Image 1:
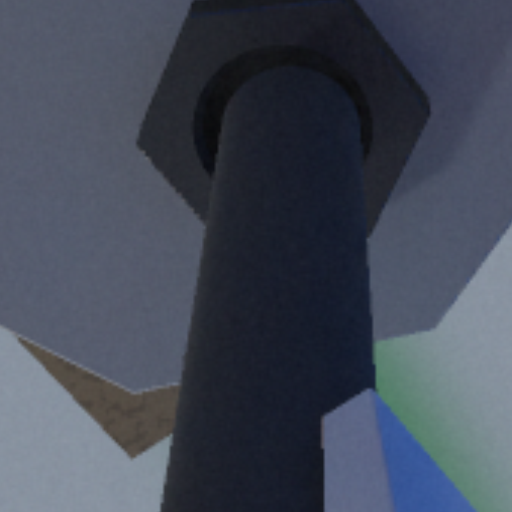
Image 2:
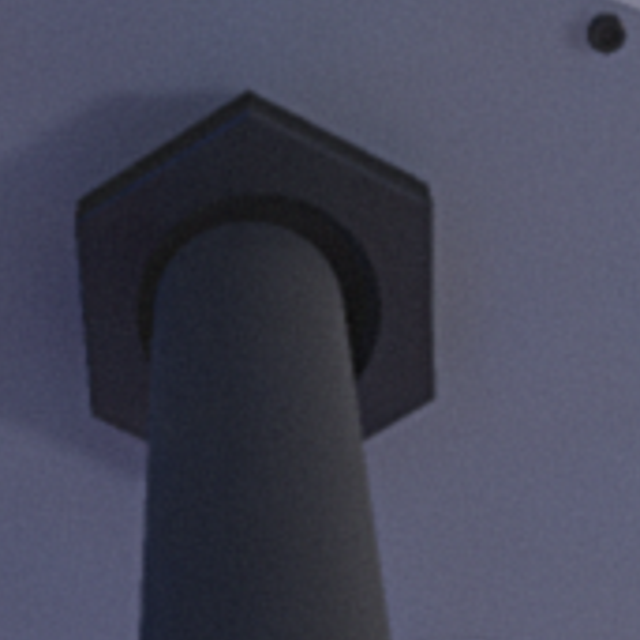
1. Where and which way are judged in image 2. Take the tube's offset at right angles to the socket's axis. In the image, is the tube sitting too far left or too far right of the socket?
Left
